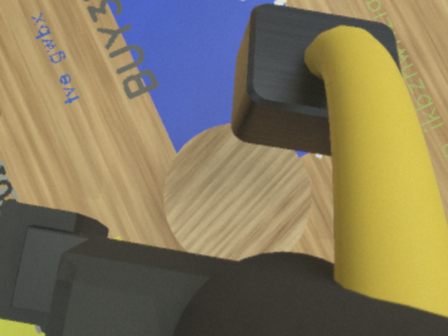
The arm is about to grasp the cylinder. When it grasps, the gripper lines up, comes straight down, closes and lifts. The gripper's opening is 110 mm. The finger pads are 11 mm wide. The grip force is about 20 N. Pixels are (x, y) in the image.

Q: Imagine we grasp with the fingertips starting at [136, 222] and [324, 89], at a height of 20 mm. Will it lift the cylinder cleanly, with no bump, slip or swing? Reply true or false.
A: true
